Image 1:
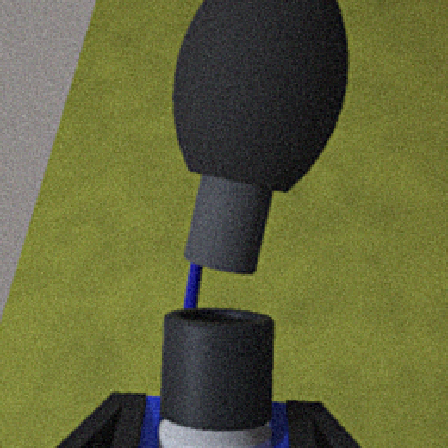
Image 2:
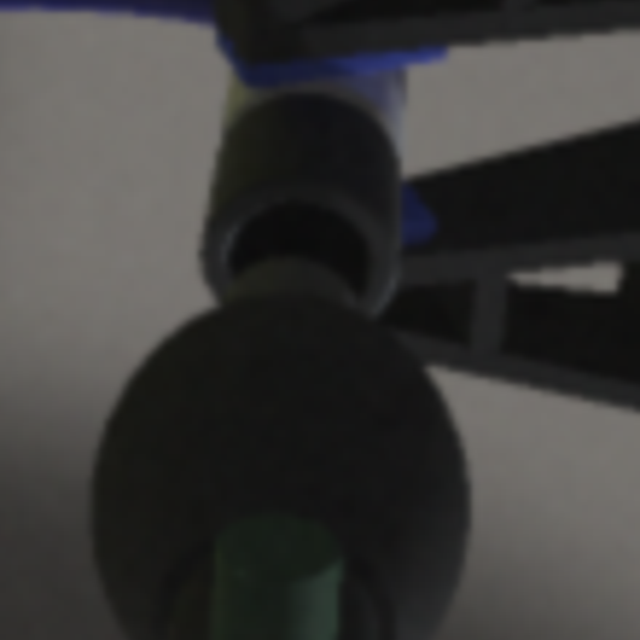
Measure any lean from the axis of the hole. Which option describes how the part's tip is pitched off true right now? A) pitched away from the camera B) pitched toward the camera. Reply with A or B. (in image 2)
A

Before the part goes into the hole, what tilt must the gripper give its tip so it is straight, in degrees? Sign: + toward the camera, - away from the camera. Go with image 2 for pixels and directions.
+11°

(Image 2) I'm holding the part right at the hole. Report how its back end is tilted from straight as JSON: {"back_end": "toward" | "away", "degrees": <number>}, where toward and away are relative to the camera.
{"back_end": "toward", "degrees": 11}

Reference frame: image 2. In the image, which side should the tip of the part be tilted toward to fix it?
Right

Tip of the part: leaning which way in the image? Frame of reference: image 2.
Left
